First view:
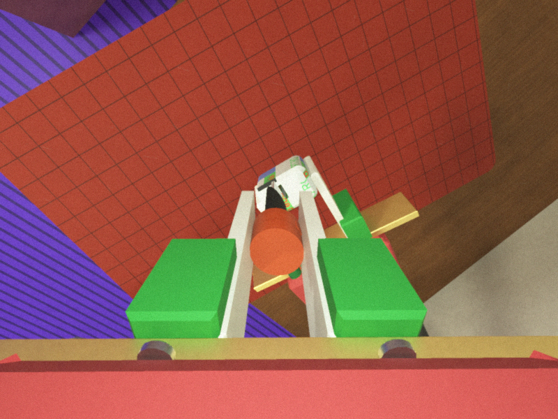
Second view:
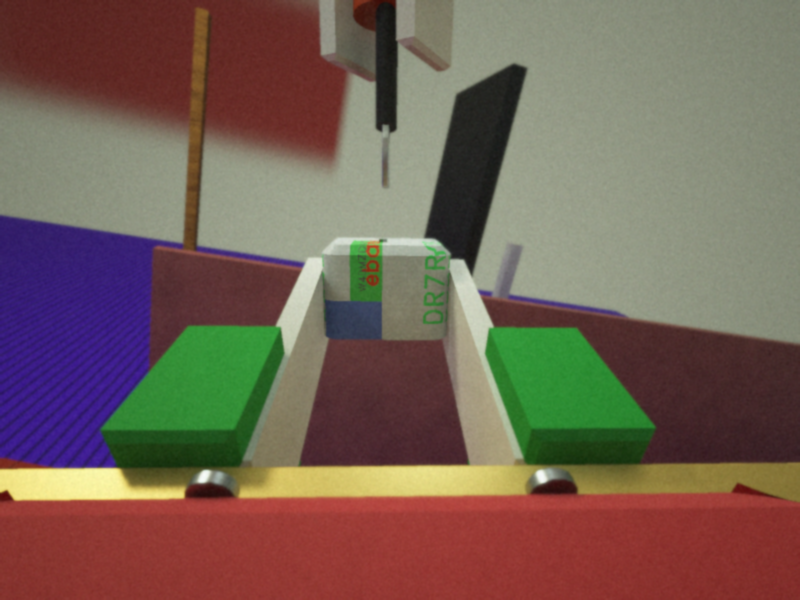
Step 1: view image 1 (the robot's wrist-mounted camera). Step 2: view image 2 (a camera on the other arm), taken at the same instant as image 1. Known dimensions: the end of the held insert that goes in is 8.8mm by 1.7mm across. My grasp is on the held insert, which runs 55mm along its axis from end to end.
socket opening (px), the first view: (283, 191)
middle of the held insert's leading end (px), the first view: (276, 188)
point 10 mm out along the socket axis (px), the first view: (283, 199)
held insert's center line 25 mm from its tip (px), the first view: (276, 210)
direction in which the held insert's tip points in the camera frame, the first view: [-0.01, -0.44, 0.90]
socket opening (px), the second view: (383, 240)
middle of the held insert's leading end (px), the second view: (385, 187)
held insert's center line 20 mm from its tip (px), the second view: (386, 109)
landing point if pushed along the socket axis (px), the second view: (385, 237)
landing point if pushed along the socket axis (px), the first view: (276, 179)

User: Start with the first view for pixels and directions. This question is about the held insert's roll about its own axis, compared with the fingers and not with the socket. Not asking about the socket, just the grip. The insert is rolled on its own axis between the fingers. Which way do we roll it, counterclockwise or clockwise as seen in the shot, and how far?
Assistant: Clockwise, 28°

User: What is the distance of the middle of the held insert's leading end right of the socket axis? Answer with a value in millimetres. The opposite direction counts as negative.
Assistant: -4

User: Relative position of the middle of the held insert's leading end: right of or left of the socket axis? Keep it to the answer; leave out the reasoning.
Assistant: left

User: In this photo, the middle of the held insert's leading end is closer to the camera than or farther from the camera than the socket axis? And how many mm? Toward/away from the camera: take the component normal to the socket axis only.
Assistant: 8 mm closer

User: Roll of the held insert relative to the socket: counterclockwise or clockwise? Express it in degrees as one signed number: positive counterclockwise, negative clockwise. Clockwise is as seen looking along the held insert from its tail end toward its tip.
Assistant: -2

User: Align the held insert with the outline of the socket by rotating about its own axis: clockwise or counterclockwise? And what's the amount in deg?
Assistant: 2 degrees counterclockwise
